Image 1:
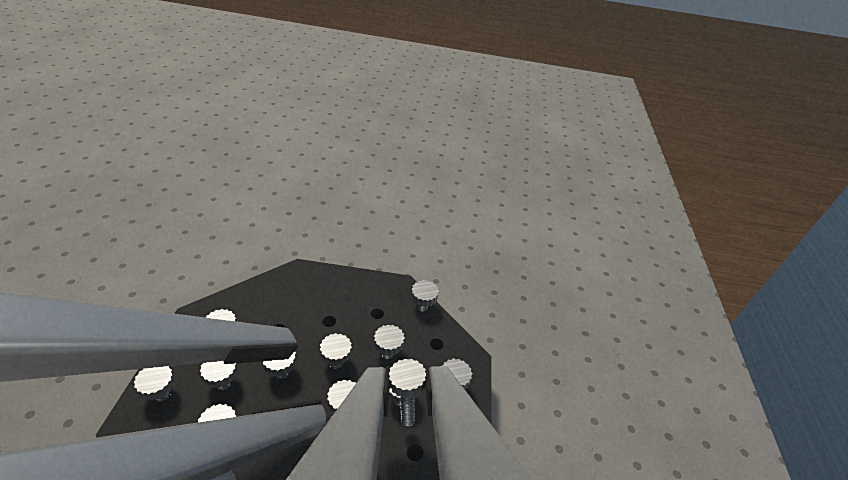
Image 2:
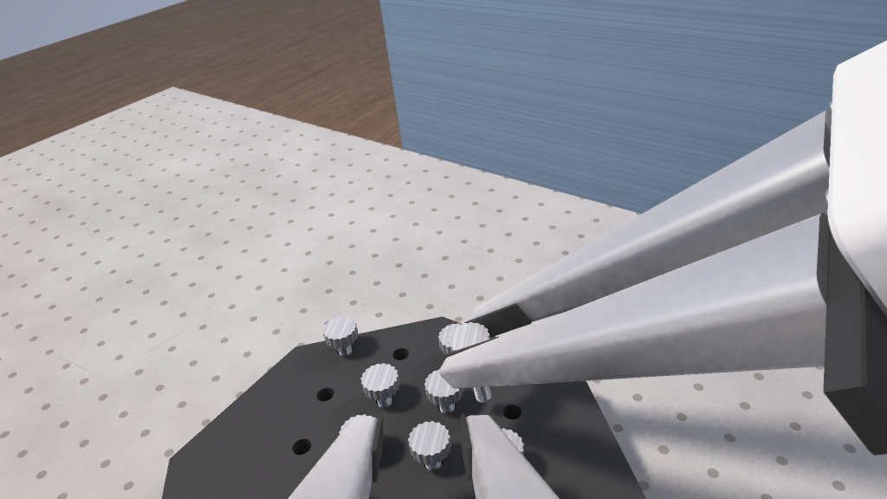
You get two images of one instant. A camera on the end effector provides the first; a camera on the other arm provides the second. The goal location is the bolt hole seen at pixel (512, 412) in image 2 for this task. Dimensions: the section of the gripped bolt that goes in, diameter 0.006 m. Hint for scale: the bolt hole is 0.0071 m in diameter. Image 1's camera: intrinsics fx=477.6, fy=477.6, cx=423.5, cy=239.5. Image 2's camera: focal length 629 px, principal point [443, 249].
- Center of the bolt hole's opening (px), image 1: [415, 452]
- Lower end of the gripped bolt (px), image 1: [407, 420]
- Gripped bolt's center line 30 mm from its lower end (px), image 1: [407, 377]
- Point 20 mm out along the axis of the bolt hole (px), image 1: [419, 430]
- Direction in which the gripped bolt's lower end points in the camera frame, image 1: [-0.02, 0.79, 0.62]
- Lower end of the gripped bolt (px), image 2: [483, 396]
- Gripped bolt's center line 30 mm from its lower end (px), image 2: [469, 341]
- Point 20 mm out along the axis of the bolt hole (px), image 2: [510, 375]
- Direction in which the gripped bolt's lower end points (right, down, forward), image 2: [0.20, 0.77, 0.60]
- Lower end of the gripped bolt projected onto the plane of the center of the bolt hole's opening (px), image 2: [485, 411]
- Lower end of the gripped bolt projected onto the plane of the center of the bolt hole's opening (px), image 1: [406, 430]
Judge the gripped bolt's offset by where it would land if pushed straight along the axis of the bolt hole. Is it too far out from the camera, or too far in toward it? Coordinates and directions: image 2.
Too far out from the camera, 1 mm.
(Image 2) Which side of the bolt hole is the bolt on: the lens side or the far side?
the far side
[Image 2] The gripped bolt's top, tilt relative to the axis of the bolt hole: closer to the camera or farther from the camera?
Closer
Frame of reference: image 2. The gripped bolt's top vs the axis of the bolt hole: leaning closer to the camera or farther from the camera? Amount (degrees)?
Closer, 2.4°
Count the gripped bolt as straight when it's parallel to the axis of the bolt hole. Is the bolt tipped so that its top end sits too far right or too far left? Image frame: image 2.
left
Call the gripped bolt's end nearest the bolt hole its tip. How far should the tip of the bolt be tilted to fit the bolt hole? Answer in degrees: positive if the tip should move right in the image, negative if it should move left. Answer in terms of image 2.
-5.7°
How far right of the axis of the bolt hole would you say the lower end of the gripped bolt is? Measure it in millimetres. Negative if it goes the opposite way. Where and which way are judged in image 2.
-10
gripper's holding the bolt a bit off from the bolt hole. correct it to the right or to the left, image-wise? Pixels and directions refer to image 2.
to the right
